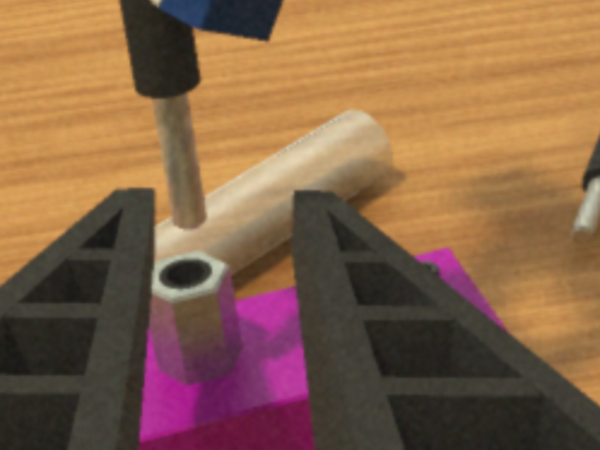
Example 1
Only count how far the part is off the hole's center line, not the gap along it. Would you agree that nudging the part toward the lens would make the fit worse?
Yes
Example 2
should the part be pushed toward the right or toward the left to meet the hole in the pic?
toward the left
